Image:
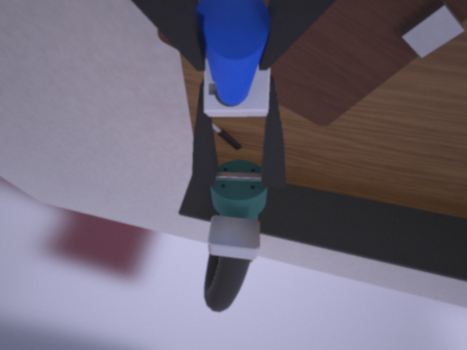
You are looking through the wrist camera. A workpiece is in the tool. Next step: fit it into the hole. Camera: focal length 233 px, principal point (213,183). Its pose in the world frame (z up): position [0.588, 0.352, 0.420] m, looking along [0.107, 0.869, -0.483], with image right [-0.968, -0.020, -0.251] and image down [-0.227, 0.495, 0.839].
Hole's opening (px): (230,88)
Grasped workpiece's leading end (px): (233,88)
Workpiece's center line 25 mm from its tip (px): (233,78)
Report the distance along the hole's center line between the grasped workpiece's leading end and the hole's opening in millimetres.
Can't tell exactly when looking along the axis: probably 0 to 9 mm. A side view would help.
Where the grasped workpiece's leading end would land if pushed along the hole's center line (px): (233,89)
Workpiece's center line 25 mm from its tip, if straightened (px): (230,78)
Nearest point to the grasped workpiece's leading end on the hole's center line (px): (230,87)
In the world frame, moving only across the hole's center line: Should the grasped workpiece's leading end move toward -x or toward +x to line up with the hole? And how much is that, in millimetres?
2.1 mm +x
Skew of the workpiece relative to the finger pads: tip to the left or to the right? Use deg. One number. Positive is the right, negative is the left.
0
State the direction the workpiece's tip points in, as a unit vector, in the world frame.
[0.07, 0.79, -0.61]
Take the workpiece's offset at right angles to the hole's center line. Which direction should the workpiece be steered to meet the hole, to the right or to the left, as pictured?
It should be steered to the left.
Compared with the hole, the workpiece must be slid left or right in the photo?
Left
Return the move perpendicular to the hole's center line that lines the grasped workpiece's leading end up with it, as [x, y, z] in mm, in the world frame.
[2.1, 0.0, 0.0]
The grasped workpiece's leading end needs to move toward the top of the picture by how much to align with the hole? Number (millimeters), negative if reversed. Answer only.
0.5
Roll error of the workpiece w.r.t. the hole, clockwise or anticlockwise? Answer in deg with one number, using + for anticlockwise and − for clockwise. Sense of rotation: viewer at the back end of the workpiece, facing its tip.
-31
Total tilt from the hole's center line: 5 deg
